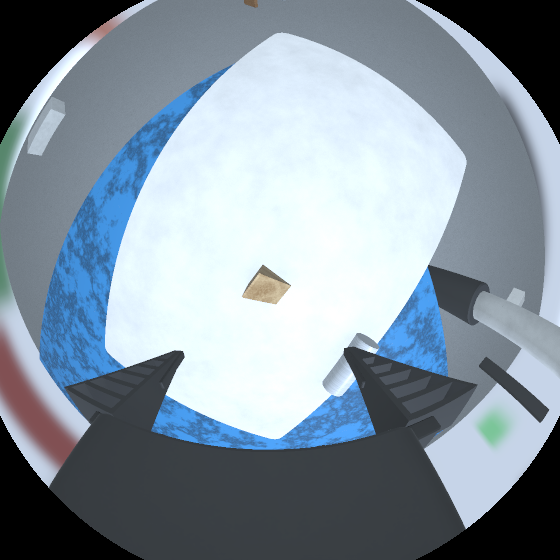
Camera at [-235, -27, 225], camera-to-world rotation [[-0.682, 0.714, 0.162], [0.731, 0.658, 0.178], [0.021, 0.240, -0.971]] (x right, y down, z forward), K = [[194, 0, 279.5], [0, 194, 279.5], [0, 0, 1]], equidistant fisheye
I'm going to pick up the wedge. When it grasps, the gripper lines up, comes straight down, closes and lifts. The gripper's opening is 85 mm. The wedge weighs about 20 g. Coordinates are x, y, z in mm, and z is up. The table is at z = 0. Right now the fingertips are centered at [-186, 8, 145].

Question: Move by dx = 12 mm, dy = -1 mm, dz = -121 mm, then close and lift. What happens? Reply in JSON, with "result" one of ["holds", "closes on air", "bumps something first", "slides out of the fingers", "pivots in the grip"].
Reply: {"result": "slides out of the fingers"}

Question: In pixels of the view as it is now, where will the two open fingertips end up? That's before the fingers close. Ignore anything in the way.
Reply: [223, 297] and [299, 294]

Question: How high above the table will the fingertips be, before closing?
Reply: 24 mm

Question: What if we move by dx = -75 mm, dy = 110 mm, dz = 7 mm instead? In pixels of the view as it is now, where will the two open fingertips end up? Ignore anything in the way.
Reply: [407, 376] and [477, 348]

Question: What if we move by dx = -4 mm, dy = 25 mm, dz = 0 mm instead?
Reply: [225, 377] and [373, 366]

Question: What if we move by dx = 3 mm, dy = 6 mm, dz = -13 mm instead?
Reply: [198, 350] and [339, 346]

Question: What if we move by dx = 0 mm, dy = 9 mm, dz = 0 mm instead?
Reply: [197, 364] and [353, 359]

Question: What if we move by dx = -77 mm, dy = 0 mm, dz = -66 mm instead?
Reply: [278, 239] and [381, 239]

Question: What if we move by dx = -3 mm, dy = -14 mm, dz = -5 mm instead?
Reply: [170, 330] and [328, 327]

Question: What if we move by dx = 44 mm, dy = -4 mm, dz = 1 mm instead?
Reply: [153, 383] and [280, 394]

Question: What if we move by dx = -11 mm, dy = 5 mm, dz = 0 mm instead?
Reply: [200, 348] and [363, 340]
